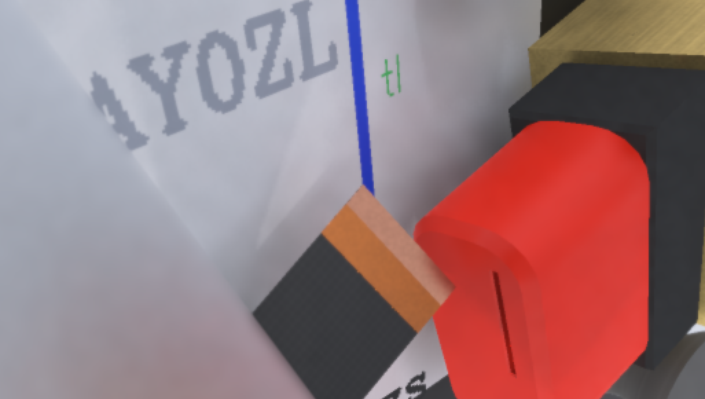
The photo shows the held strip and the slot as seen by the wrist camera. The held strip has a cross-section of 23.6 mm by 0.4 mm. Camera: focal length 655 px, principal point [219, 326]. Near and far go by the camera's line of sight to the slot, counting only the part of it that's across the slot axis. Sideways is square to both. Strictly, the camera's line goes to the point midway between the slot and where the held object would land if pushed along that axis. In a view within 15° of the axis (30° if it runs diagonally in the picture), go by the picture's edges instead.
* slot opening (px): [503, 327]
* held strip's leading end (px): [410, 237]
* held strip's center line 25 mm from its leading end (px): [309, 357]
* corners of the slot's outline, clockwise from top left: [490, 271], [496, 273], [514, 375], [509, 373]
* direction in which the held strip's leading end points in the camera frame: [0.65, -0.75, 0.09]
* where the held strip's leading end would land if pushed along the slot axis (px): [429, 221]

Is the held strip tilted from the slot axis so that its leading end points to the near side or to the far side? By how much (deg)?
near side, 10.0°

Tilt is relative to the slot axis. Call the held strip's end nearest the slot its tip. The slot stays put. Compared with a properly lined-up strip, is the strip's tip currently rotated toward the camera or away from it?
The tip is rotated 10.0° toward the camera.

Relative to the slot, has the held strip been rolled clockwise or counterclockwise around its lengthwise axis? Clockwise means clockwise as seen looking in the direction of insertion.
counterclockwise

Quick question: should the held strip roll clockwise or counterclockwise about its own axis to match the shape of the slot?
clockwise

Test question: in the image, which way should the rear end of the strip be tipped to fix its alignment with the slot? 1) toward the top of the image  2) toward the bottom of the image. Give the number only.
1

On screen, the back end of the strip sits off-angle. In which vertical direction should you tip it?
Up
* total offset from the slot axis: 21.7 mm
